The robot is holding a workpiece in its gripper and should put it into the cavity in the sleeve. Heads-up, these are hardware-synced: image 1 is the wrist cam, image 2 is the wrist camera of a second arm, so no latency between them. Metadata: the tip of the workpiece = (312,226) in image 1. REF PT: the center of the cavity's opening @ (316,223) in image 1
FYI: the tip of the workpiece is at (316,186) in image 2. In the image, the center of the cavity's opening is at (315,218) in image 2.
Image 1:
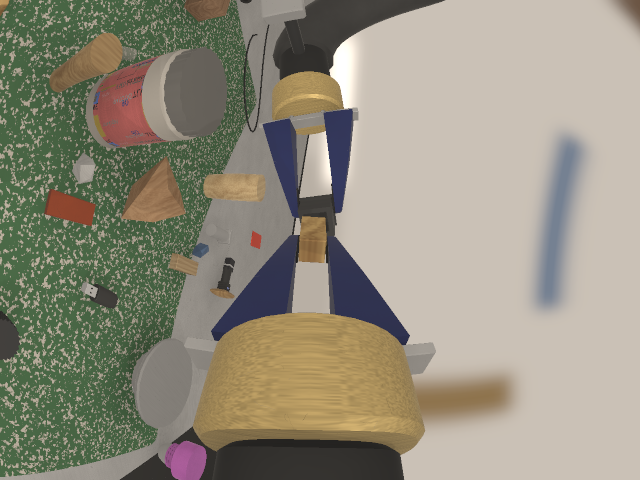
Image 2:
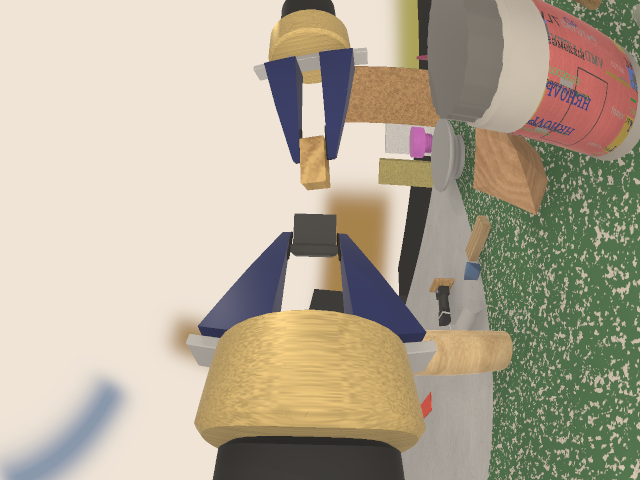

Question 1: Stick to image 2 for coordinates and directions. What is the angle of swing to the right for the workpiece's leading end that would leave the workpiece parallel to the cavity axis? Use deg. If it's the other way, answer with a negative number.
-4

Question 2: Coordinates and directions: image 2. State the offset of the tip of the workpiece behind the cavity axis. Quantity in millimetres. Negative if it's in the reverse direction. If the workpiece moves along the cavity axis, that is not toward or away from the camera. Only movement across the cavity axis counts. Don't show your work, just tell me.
-8.9

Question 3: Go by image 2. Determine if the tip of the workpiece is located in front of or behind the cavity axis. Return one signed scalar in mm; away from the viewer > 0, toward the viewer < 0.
-8.9

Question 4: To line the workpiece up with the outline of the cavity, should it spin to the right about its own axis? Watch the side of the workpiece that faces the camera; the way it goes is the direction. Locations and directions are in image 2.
Yes

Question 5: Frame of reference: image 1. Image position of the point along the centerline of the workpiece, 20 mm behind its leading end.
(312,239)

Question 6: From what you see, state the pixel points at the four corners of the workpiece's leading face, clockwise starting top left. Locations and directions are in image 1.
(302,216), (324,218), (322,236), (301,235)

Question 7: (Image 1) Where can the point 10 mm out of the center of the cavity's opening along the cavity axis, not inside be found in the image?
(315,228)

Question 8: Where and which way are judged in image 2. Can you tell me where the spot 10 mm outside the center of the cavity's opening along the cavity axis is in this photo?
(315,205)

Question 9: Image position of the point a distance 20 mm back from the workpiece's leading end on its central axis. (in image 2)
(315,161)

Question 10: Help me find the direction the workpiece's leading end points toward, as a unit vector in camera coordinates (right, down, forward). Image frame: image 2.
[0.05, 0.99, -0.10]

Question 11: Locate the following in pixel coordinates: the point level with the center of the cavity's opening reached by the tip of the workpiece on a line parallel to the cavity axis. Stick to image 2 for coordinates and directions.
(315,215)

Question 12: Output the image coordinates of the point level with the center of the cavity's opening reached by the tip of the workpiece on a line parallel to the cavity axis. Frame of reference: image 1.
(315,214)

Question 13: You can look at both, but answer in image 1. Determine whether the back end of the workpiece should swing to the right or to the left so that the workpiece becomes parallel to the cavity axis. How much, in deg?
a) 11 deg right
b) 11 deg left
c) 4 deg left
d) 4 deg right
c

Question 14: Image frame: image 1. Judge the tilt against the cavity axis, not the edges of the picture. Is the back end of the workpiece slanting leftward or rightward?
It slants rightward.
